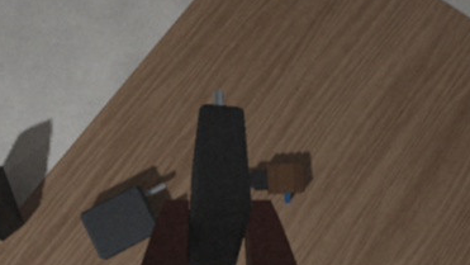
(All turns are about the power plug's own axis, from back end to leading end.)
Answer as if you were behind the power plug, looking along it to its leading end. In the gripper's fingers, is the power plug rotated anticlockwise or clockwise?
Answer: Clockwise
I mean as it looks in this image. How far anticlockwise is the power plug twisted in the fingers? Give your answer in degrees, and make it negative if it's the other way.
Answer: -6
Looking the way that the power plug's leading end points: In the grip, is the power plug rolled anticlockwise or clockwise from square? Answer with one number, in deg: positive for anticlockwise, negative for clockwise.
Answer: -6
